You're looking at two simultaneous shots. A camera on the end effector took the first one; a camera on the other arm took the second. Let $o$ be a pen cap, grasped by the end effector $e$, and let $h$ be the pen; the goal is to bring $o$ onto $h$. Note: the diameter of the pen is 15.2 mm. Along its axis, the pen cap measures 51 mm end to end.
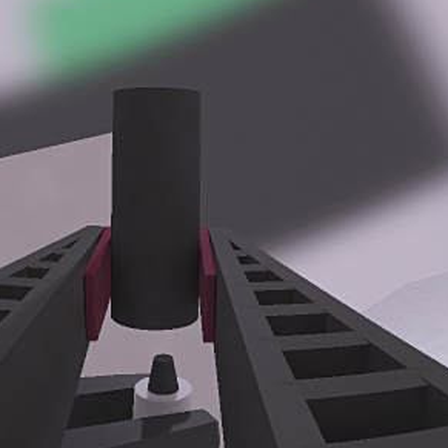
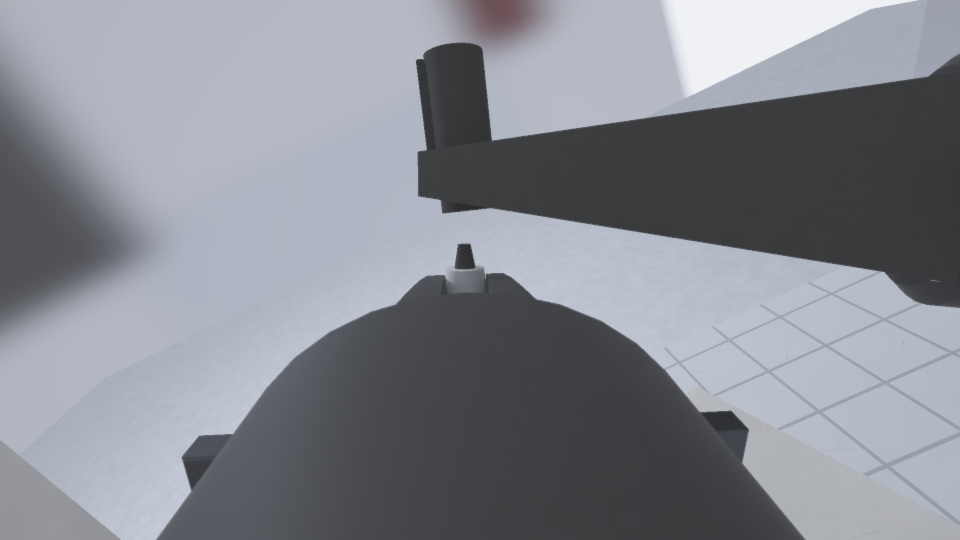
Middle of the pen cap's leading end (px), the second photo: [470, 210]
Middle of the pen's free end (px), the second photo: [464, 244]
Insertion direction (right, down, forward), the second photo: [0.03, 0.98, 0.18]
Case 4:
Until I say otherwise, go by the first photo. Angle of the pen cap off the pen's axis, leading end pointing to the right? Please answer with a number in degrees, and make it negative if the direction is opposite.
0
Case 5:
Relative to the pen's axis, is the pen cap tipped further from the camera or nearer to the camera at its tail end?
Further
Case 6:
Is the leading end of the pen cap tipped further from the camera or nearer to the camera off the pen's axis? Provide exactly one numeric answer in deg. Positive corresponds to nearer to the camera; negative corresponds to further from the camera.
+5
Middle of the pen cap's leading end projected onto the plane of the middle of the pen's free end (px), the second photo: [471, 245]
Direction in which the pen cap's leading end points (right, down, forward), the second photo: [0.11, 0.98, 0.14]
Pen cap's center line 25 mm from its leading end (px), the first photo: [155, 208]
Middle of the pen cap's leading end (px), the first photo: [154, 317]
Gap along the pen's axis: 12 mm
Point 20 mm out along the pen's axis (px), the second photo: [462, 186]
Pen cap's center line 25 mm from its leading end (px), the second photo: [462, 135]
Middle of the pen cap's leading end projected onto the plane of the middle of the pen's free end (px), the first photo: [154, 364]
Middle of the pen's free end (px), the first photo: [163, 357]
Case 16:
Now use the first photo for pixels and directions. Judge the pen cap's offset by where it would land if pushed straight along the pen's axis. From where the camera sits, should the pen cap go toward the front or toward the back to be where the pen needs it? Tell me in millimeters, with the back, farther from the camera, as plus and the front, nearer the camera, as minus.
+4 mm
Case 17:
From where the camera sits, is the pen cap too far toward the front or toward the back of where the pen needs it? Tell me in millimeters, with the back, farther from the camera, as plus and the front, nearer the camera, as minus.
-4 mm
